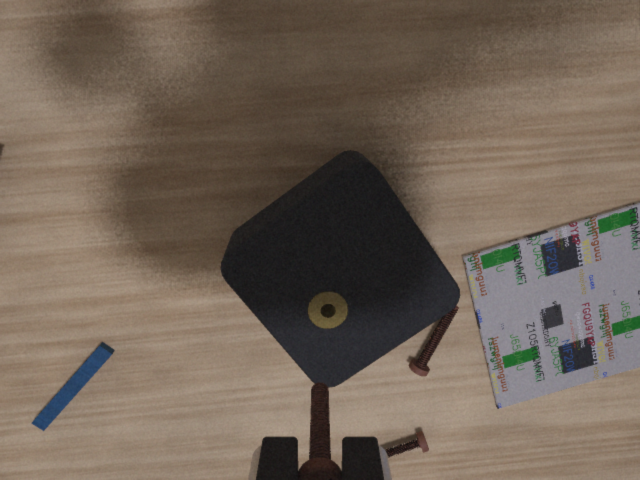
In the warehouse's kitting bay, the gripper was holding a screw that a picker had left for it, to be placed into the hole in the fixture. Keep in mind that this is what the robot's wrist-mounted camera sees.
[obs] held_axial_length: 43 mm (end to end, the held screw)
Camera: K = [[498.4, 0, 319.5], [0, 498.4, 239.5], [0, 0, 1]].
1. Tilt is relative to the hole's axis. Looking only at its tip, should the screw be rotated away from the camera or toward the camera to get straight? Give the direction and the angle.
Toward the camera, 2°
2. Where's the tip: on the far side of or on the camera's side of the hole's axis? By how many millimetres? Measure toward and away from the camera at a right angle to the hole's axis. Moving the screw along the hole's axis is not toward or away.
camera's side, 3 mm
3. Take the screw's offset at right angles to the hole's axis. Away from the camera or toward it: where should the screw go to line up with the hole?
Away from it
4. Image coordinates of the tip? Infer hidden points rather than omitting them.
(319, 389)
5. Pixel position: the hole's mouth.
(328, 310)
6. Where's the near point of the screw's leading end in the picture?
(318, 382)
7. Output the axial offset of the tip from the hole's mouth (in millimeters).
64 mm
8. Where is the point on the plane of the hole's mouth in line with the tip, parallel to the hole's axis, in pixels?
(311, 306)
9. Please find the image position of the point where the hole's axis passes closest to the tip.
(342, 394)
